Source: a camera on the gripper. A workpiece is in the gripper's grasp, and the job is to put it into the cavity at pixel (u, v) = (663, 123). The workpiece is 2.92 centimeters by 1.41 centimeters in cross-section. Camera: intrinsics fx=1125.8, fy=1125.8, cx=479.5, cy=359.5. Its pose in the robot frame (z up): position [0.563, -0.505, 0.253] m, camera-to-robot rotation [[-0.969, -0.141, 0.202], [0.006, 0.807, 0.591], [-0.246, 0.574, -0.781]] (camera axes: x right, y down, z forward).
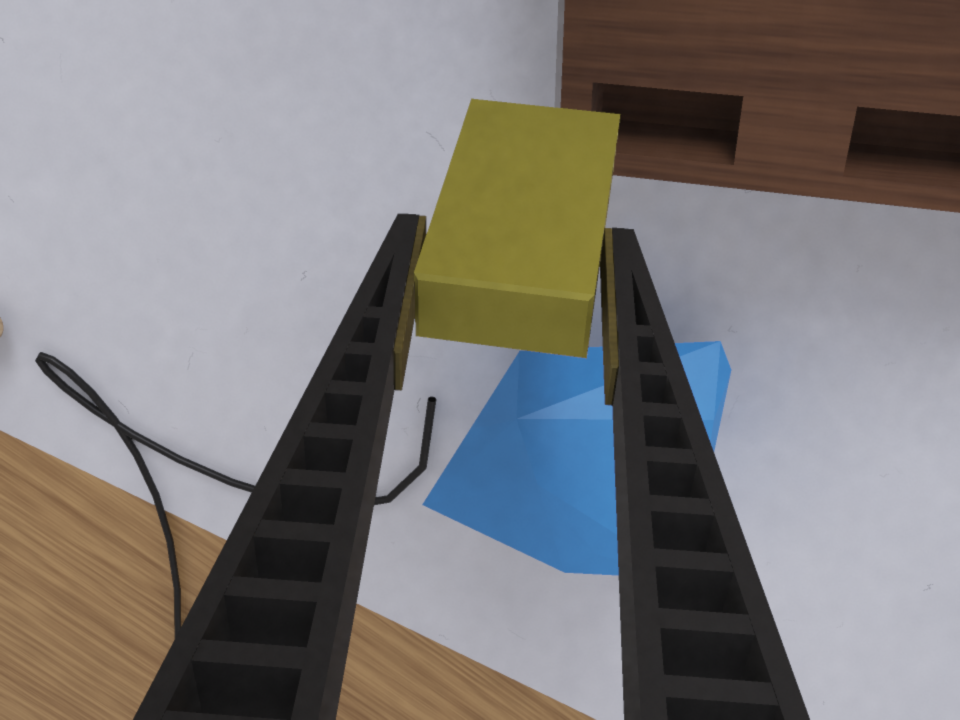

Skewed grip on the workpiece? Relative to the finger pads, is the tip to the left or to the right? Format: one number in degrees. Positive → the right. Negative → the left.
+6
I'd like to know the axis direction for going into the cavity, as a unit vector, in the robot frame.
[0.00, 0.00, -1.00]
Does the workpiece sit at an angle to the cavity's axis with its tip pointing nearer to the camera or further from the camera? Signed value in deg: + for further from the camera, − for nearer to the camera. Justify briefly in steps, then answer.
Tip at (543, 135)
50 mm back along its center line: (506, 296)
If it were straight, that would be at (482, 262)
The difference has a component of 25.0 px further from the camera
At about 4.97 px/mm, that's 25.0 / 4.97 = 5.0 mm
Its rear end leans asin(5.0 / 50) = 6° that way, so its tip points nearer to the camera
=> -6
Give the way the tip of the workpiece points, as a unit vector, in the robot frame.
[0.08, -0.13, -0.99]
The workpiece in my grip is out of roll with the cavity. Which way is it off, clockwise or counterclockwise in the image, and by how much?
Clockwise, by 3°.
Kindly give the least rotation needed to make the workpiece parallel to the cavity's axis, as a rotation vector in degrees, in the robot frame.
[7, 5, 0]
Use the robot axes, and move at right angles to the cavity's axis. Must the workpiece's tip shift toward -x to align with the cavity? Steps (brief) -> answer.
Move to the right ≈ 21.8 mm, along [-0.96, 0.28, 0.00]
Move further from the camera ≈ -5.2 mm, along [0.28, 0.96, 0.00]
x: 21.8 × -0.96 + -5.2 × 0.28 = -22.4 mm
=> Yes
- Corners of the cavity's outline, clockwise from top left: (592, 82), (743, 96), (733, 165), (588, 150)
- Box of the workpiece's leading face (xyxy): [474, 100, 616, 169]
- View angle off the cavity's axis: 25°
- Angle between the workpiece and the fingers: 7°
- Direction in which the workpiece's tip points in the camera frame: [0.16, -0.68, 0.71]
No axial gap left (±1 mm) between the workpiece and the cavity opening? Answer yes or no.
No
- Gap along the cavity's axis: 13.3 mm
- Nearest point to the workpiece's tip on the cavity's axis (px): (655, 151)
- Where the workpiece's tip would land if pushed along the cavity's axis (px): (556, 108)
